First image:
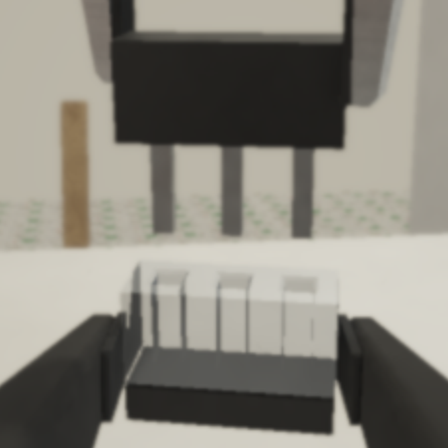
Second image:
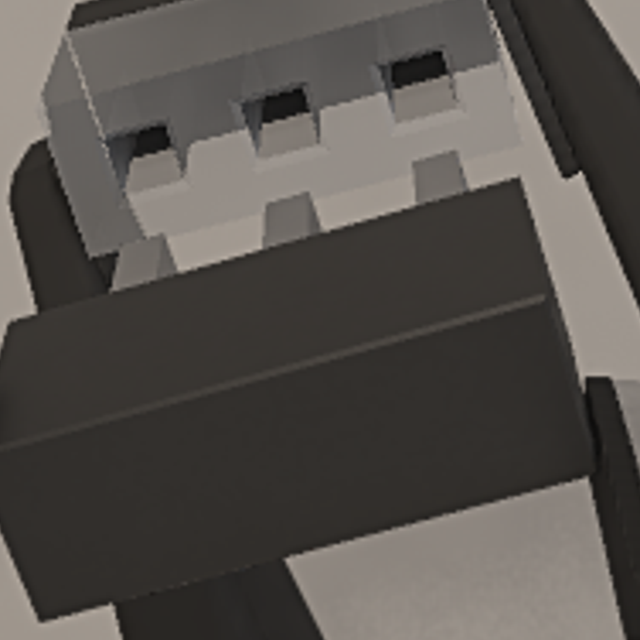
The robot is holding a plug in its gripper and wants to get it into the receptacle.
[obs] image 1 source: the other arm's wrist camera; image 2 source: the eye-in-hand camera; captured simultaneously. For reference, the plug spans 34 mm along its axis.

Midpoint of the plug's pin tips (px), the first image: (232, 232)
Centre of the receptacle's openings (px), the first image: (232, 280)
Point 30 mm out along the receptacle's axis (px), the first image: (232, 119)
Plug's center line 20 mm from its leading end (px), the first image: (232, 120)
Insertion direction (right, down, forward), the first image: [0.00, 0.96, 0.27]
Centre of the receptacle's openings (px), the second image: (280, 127)
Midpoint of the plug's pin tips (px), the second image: (294, 217)
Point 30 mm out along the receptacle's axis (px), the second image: (269, 306)
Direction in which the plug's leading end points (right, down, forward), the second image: [0.00, -0.31, 0.95]
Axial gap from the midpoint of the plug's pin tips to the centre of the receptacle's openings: 10.6 mm
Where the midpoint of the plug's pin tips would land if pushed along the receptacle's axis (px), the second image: (296, 160)
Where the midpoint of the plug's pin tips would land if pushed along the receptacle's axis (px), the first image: (232, 288)

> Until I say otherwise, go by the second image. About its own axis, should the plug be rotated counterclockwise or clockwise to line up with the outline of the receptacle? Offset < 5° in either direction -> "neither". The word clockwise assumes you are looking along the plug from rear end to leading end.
neither

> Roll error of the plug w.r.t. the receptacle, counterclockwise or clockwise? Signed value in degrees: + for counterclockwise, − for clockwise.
1

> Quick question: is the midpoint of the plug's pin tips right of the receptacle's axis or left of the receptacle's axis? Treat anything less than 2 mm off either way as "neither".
neither

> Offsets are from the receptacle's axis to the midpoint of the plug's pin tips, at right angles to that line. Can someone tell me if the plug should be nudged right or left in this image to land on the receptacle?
It should be nudged left.

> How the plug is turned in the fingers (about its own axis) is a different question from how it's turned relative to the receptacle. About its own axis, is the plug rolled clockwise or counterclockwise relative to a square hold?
Counterclockwise

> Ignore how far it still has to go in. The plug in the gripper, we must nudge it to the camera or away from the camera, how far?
To the camera, 2.9 mm.

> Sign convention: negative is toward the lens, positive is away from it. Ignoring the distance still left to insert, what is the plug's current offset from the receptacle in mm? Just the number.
2.9
